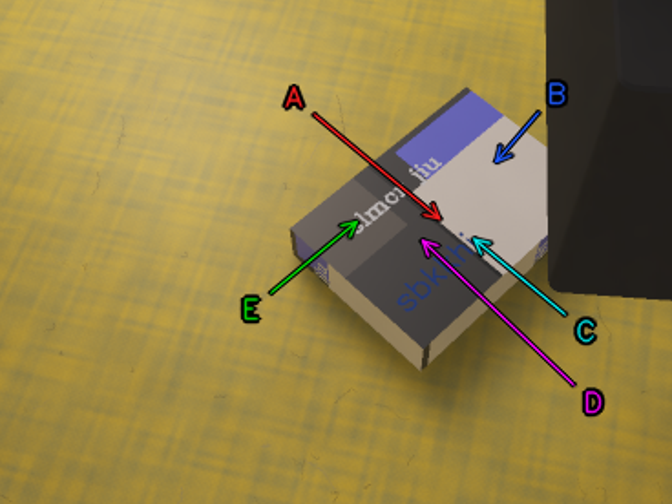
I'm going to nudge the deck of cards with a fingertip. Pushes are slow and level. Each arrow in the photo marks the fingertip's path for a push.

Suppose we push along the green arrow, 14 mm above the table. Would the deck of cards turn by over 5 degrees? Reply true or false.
true
